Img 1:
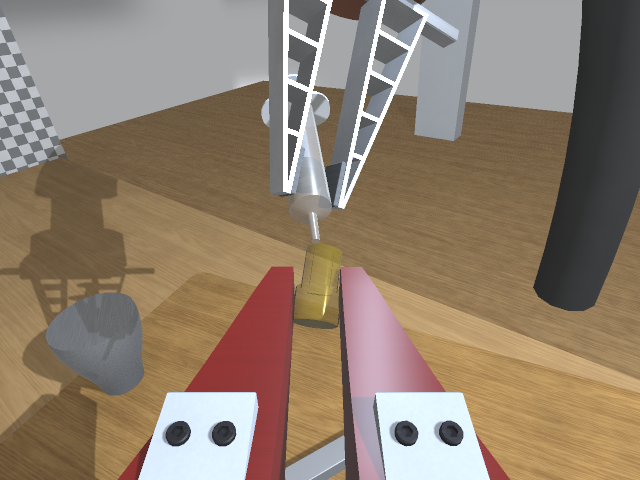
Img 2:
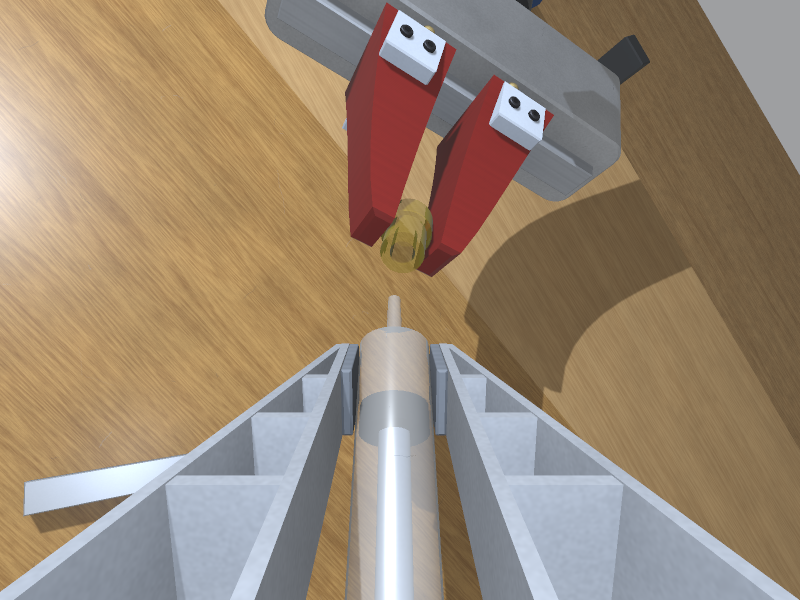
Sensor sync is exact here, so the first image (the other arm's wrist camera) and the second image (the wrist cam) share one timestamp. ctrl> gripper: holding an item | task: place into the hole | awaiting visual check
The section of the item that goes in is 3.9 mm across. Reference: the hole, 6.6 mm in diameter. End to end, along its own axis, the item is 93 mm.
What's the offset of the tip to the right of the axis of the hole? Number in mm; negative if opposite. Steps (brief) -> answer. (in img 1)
Tip at (315, 241), hole at (324, 251)
Gap along the axis ≈ 6.8 mm
Pushed straight in, it lands at (313, 259)
Its miss has a component of 9.8 px to the left
Scale that way ≈ 2.95 px/mm
Offset = 9.8 / 2.95 = 3.3 mm
Answer: -3.3

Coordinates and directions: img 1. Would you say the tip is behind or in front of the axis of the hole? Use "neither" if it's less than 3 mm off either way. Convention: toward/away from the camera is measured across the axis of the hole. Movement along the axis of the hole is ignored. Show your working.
Img 1: tip at (315, 241), hole at (324, 251)
Img 2: tip at (394, 299), hole at (402, 253)
Let g be the gap along the axis, d the offset away from img 1's camera, and s the offset to the right in img 1
s ≈ -3.3 mm
In img 1 it looks 3.0 mm out along the axis: 0.93 g - 0.36 d = 3.0
In img 2 it looks 12.0 mm out along the axis: 0.41 g + 0.87 d - 0.27 s = 12.0
Solving: g = 6.9 mm, d = 9.5 mm
Answer: Behind

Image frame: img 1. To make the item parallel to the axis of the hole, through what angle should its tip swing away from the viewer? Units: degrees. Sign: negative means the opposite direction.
15

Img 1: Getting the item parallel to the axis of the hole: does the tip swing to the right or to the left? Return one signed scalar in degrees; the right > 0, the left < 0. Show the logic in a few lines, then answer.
Tip at (315, 241)
30 mm back along its center line: (306, 182)
If it were straight, that would be at (325, 170)
The difference has a component of 18.0 px to the left
At about 2.53 px/mm, that's 18.0 / 2.53 = 7.1 mm
Its rear end leans asin(7.1 / 30) = 14° that way, so its tip points to the right
Answer: -14

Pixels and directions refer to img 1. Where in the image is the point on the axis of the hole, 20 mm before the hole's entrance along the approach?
(331, 197)

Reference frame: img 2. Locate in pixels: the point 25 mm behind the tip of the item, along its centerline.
(394, 383)

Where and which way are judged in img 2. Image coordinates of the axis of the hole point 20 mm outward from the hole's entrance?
(394, 289)

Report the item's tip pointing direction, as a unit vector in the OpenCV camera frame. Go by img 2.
[0.00, -0.76, 0.65]

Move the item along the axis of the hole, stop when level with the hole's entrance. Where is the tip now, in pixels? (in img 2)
(396, 286)
